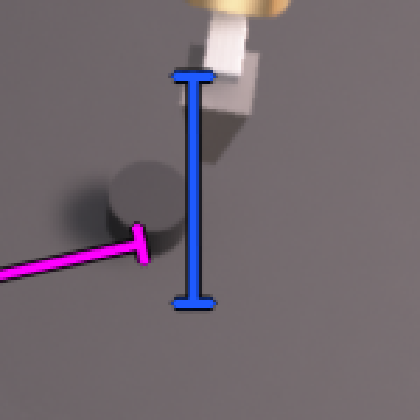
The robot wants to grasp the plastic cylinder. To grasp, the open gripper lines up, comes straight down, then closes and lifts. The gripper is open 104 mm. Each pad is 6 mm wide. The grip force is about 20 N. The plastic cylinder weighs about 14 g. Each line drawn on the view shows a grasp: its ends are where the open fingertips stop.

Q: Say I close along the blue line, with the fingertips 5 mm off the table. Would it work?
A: No.
